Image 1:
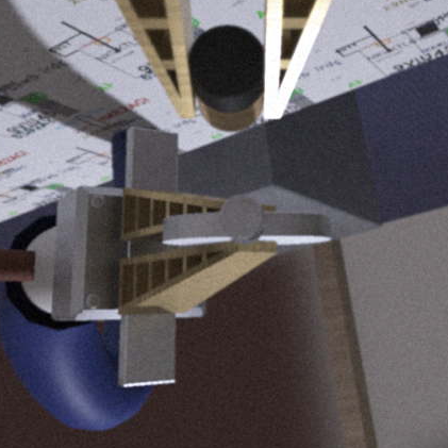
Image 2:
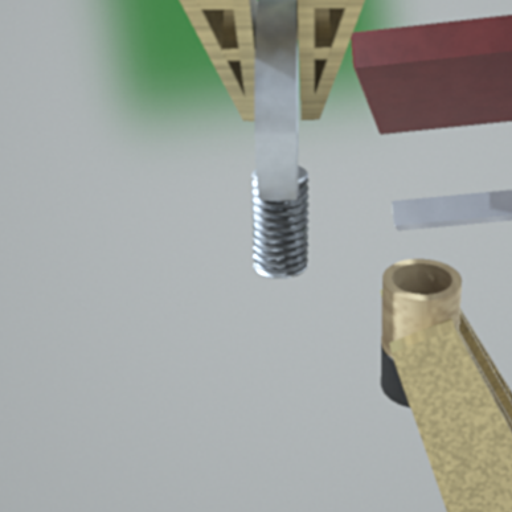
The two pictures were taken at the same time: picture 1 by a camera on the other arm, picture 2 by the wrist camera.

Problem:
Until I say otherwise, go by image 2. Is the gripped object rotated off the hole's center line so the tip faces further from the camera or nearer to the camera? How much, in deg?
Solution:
Nearer, 1.8°

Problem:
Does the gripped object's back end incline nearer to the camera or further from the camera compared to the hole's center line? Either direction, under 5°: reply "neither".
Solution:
neither

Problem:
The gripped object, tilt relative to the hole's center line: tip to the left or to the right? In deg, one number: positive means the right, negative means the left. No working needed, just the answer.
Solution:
-1.6

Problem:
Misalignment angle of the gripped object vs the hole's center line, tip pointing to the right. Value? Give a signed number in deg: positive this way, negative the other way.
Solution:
-1.6
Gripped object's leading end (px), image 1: (241, 216)
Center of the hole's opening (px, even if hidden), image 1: (231, 100)
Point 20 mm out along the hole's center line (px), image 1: (233, 125)
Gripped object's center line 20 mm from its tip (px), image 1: (245, 225)
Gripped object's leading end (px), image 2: (281, 266)
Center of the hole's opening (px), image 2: (422, 278)
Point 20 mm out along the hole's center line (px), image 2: (426, 178)
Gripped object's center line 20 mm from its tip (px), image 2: (280, 163)
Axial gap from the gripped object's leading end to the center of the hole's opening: 2 mm
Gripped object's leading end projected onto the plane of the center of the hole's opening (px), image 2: (281, 277)
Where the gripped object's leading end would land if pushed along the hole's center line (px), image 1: (241, 215)

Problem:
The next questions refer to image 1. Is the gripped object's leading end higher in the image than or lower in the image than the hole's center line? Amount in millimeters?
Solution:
Lower, 25 mm
